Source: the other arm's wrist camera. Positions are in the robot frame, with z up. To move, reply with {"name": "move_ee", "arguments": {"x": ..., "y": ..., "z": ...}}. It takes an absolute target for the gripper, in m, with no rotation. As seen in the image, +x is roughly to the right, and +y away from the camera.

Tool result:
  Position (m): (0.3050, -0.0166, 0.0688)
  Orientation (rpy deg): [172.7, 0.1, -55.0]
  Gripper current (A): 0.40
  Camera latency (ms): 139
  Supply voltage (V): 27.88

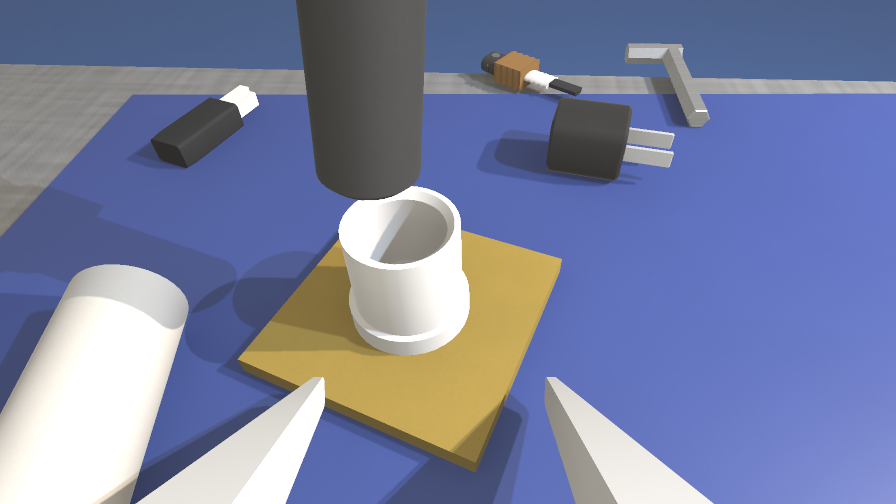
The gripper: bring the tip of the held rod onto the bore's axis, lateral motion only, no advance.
{"name": "move_ee", "arguments": {"x": 0.3100, "y": -0.0115, "z": 0.0688}}
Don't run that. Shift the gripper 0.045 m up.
{"name": "move_ee", "arguments": {"x": 0.3050, "y": -0.0166, "z": 0.1138}}
